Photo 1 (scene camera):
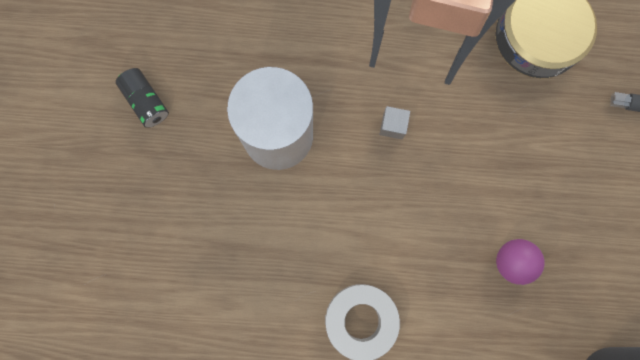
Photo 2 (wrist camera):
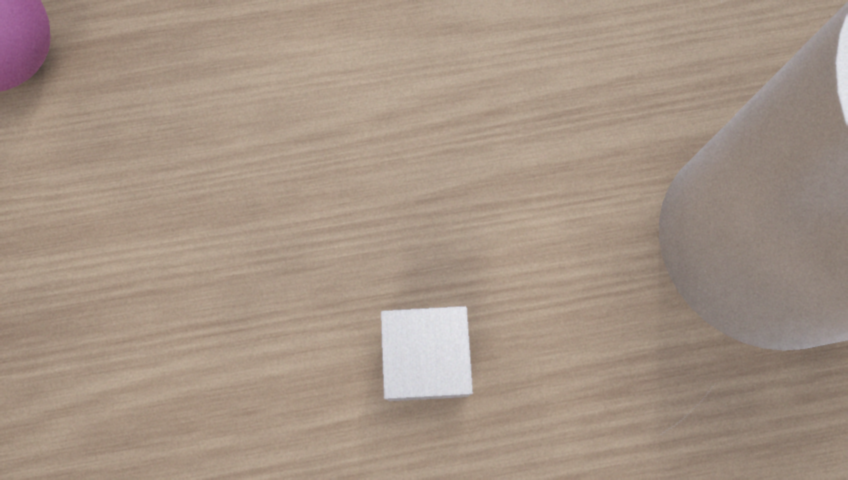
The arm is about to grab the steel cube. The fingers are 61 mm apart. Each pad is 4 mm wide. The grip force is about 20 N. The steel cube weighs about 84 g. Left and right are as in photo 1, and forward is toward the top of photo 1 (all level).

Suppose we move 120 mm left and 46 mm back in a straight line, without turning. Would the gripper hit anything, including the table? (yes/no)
yes
